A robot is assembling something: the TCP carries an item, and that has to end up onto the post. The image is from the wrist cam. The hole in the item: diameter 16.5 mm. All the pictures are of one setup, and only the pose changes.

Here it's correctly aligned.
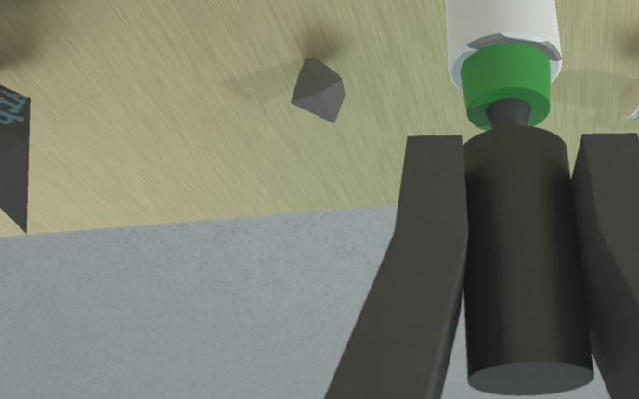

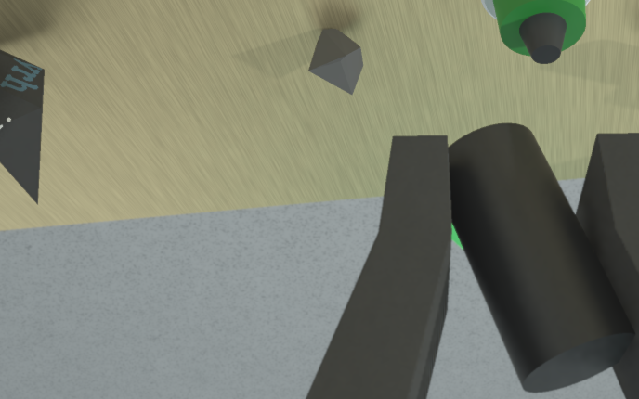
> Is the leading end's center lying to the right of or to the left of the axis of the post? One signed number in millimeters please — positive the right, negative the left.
-12
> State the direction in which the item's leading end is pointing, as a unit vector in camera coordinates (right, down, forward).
[-0.32, -0.79, 0.52]
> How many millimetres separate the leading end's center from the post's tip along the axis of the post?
13 mm

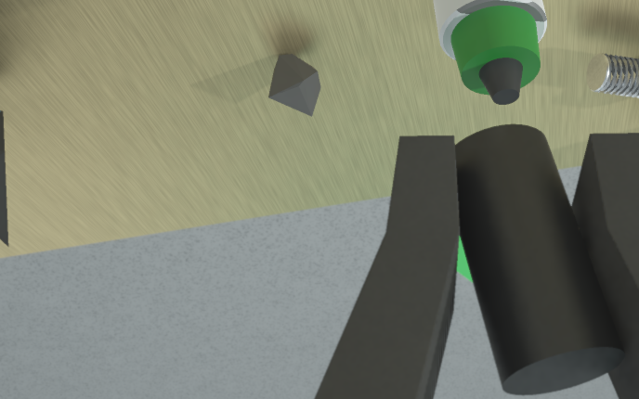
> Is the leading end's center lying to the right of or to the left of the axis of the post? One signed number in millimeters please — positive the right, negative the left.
-4
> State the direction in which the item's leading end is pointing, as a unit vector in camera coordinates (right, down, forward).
[-0.20, -0.83, 0.52]
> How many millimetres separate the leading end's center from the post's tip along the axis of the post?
12 mm

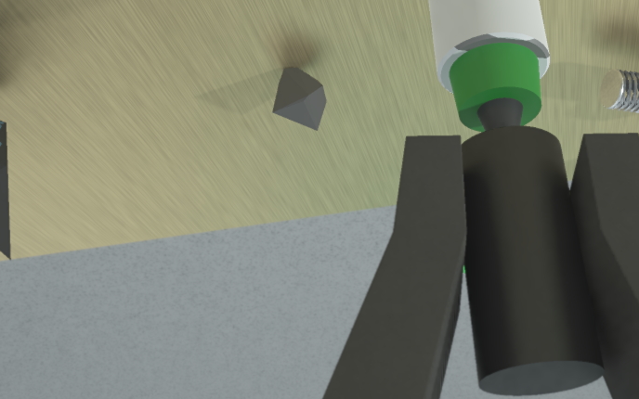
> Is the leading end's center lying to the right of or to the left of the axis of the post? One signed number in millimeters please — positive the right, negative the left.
0
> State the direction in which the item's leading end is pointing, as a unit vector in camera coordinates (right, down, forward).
[-0.07, -0.87, 0.49]
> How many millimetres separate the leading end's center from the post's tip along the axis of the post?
3 mm

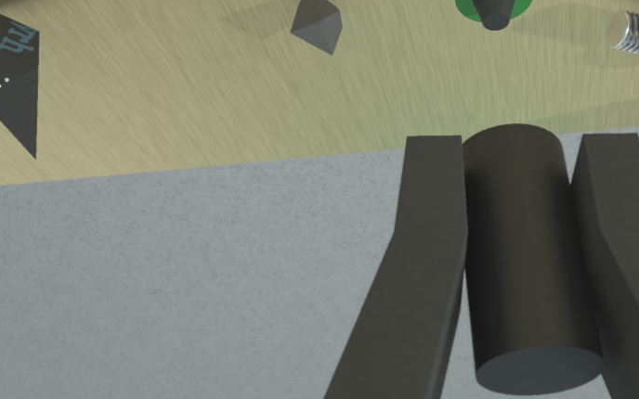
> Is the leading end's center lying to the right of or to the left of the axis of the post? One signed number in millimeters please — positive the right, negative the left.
0
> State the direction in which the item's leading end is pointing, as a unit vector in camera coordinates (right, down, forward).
[-0.04, -0.82, 0.58]
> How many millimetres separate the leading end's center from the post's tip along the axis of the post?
26 mm

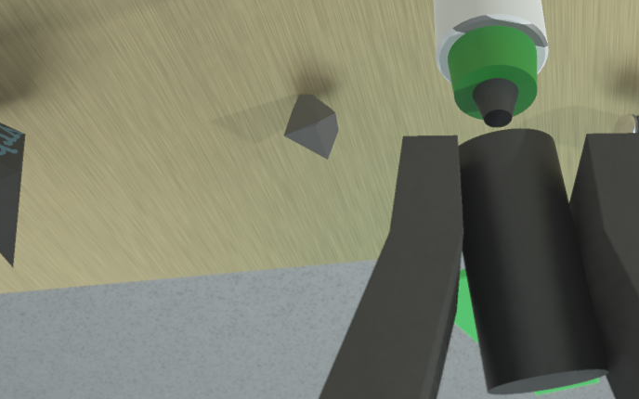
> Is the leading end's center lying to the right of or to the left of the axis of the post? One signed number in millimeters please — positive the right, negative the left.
0
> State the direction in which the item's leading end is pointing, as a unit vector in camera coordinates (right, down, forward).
[-0.14, -0.92, 0.38]
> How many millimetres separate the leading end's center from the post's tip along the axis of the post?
6 mm

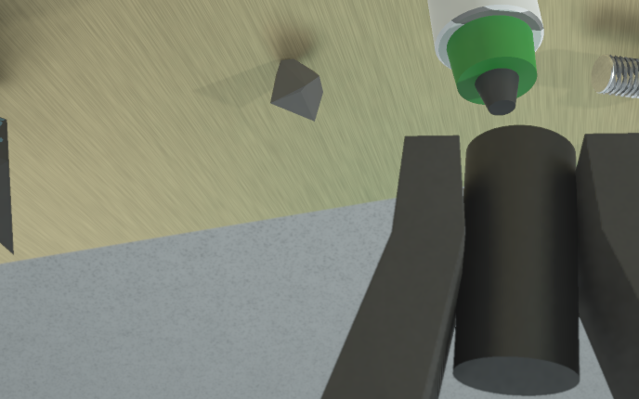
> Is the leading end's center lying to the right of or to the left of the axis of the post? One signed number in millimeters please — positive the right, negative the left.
2
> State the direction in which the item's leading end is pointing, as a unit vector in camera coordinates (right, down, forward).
[0.09, -0.86, 0.51]
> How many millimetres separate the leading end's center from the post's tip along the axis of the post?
10 mm
